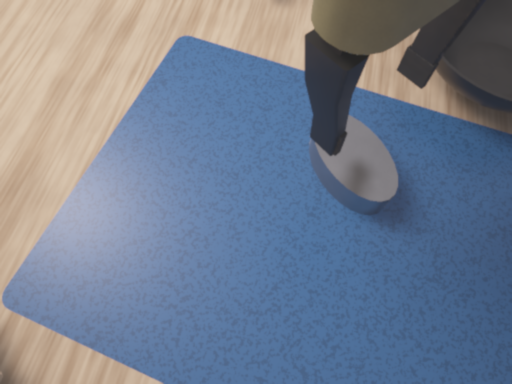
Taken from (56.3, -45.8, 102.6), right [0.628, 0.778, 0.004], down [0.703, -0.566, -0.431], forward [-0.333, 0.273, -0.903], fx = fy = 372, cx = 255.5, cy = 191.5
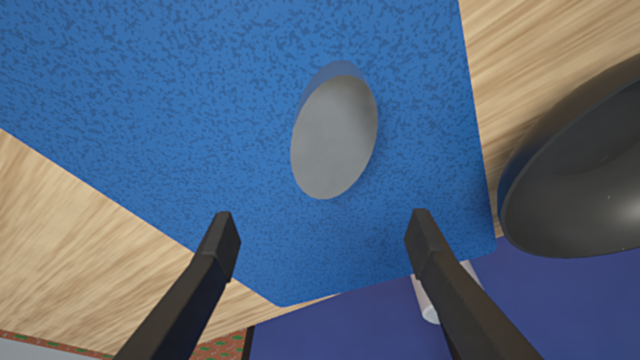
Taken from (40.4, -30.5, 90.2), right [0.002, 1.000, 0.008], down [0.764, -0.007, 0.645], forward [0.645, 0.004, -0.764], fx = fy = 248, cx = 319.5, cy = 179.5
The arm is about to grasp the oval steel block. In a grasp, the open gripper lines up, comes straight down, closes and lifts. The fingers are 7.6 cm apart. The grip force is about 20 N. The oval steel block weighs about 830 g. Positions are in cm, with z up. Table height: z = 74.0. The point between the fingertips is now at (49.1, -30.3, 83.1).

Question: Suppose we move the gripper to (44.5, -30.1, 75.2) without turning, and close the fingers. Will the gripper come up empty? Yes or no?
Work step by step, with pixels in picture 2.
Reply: Open fingertips: (257, 66) and (390, 63)
Their height above the table: 1.2 cm
Way in: clear.
The fingers overlap it by 1.6 cm from their tips.
They meet a corner or a slope.
That's too steep for friction to hold.
Answer: Yes
